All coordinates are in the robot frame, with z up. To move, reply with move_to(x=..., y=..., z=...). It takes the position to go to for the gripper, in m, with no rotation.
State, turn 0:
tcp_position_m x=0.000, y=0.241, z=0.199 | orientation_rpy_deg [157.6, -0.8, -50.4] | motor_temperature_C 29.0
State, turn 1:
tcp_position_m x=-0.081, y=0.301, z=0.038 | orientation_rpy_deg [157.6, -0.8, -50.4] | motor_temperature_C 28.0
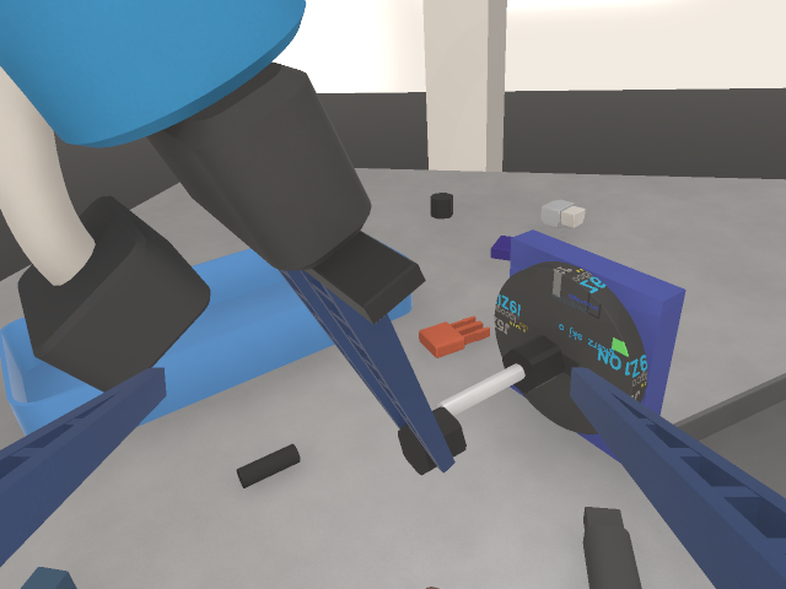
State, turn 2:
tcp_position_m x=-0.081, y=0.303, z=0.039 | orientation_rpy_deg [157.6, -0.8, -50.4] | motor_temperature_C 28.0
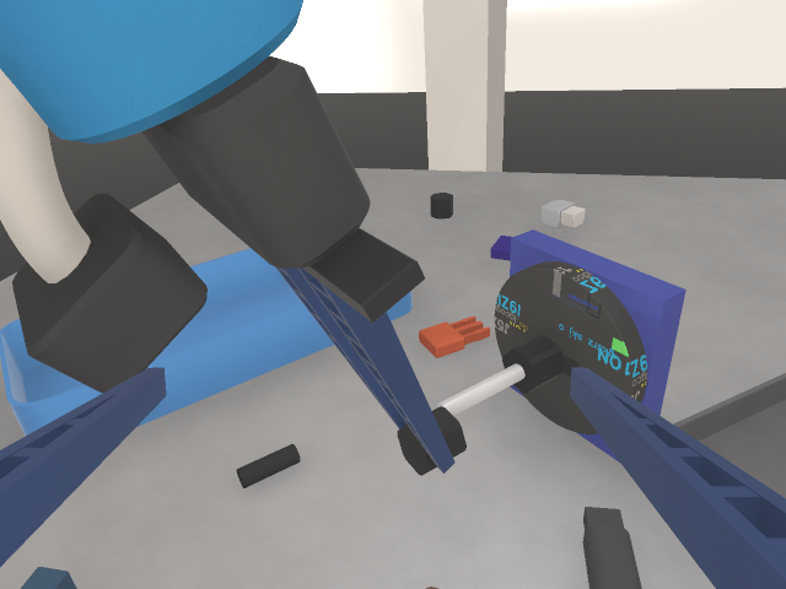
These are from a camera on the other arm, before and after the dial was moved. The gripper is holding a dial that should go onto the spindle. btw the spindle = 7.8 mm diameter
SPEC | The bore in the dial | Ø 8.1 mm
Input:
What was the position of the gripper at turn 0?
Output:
x=0.000, y=0.241, z=0.199
